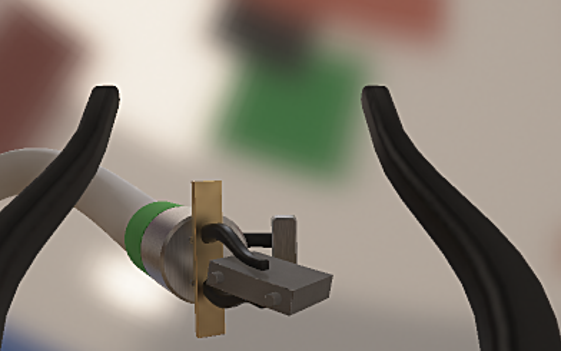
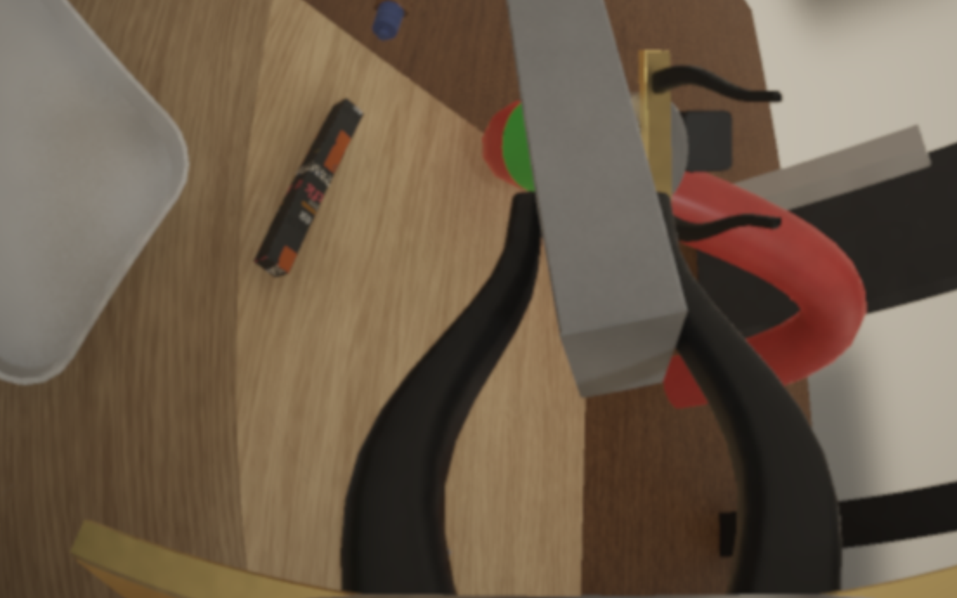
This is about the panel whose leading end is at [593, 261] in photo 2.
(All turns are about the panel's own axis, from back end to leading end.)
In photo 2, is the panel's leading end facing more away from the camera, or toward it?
away
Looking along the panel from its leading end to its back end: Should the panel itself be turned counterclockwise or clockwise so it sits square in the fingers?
counterclockwise
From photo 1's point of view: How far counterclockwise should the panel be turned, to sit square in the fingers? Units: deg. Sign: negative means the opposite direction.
10.6
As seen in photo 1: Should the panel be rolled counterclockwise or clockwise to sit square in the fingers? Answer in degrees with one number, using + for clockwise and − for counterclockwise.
-10.6
